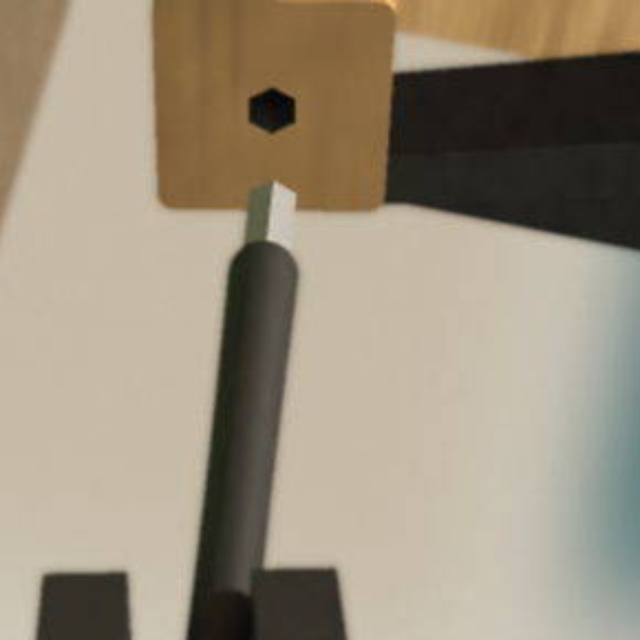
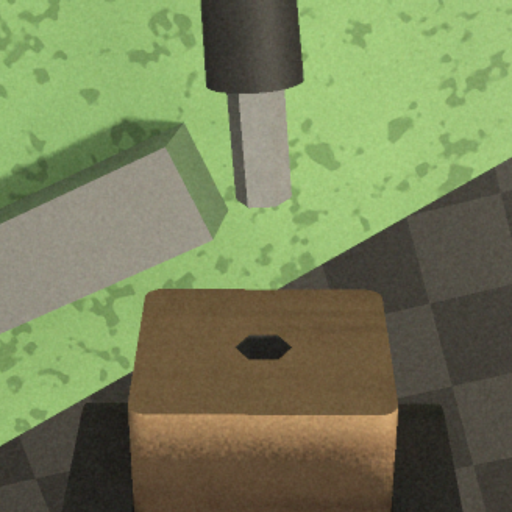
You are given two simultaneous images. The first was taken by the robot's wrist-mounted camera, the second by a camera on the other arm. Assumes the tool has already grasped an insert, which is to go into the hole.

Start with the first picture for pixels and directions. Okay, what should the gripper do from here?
Tilt the insert's tail end 4° right and 4° towards the camera, pivoting on its tip. Turn it 4° counterclockwise, as seen from its tail end. Then push it straight in.
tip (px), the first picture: (272, 201)
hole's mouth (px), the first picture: (271, 110)
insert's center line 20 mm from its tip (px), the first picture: (246, 419)
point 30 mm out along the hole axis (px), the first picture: (267, 391)
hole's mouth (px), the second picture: (263, 347)
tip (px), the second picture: (263, 199)
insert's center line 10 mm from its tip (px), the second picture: (251, 39)
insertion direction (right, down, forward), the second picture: [-0.01, 0.85, 0.53]
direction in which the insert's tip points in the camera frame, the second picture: [0.07, 0.88, 0.47]
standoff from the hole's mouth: 11 mm
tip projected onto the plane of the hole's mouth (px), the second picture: (263, 348)
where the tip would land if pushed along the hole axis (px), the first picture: (273, 111)

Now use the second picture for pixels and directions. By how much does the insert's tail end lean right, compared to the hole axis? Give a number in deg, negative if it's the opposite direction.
-4

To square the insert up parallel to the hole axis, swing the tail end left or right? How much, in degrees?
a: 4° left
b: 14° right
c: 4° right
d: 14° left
c
